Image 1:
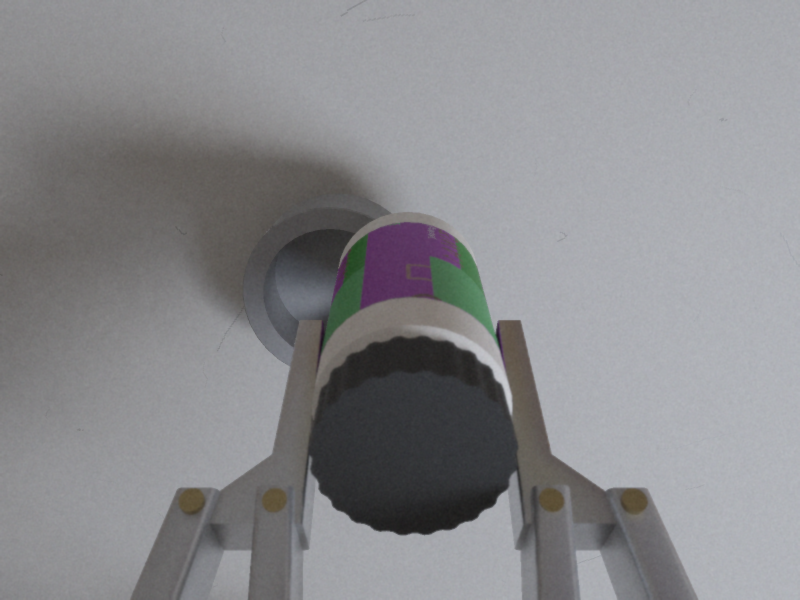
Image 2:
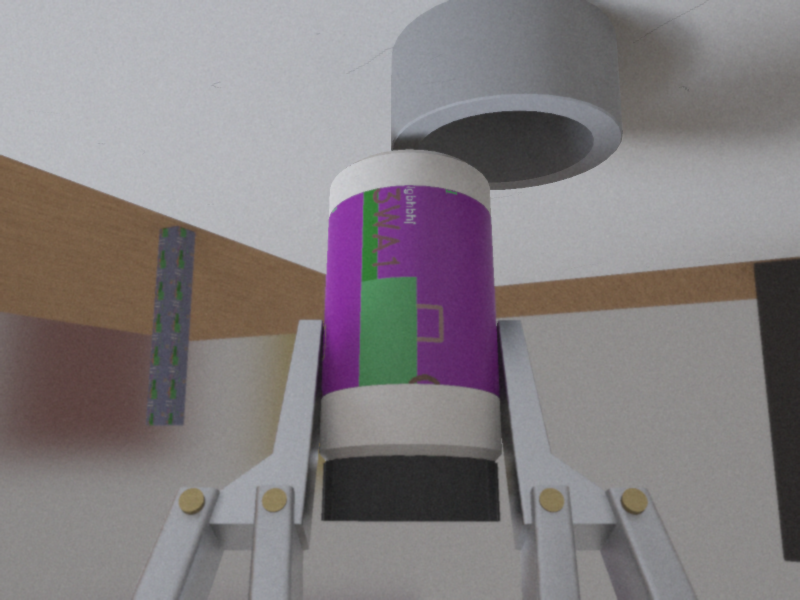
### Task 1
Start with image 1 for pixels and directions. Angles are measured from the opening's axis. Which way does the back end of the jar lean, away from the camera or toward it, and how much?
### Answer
Away from the camera, 8 degrees.

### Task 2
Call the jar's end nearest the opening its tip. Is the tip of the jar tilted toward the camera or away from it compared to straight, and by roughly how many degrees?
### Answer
Toward the camera, 8°

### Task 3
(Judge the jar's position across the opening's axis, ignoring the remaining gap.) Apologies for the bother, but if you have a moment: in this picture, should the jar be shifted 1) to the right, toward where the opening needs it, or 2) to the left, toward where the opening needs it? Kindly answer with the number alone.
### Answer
2

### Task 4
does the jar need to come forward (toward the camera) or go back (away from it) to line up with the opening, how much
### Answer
back, 12 mm
